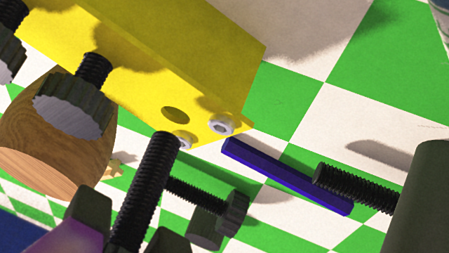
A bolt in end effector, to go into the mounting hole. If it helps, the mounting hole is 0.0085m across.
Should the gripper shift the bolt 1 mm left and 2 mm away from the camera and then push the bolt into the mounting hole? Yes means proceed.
No. Swing the bolt's rear end 11° away from the camera, pivoting on its leading end. Then make that move, and push it straight in.
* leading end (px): [166, 139]
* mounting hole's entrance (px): [175, 115]
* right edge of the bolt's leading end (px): [180, 145]
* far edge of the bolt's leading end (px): [163, 147]
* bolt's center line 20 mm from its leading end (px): [139, 204]
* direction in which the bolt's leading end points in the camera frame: [0.36, -0.71, 0.61]
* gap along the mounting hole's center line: 9 mm
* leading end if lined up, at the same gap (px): [163, 142]
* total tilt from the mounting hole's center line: 11°
